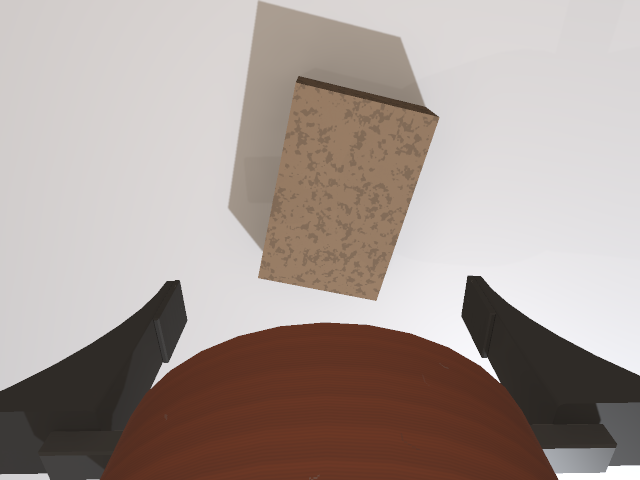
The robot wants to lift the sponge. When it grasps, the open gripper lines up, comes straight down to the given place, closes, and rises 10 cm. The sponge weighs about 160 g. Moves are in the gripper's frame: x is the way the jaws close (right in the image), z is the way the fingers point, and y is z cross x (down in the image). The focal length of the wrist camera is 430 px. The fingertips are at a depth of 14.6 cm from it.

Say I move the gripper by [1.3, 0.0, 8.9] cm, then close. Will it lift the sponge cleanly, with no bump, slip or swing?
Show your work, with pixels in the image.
Open fingertips: [256, 203] and [437, 199]
Their height above the table: 2.0 cm
Way in: clear.
The fingers overlap it by 0.9 cm from their tips.
Width at the pads: 7.3 cm
Once gripped, the pads press on it about 15° from head-on.
Weight: about 160 g
Center of mass: [339, 194], 0.2 cm horizontally from the middle of where it's gripped
The pads can hold that.
Answer: Yes.

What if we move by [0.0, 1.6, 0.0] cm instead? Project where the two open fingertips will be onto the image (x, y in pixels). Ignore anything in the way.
[191, 338] and [457, 333]
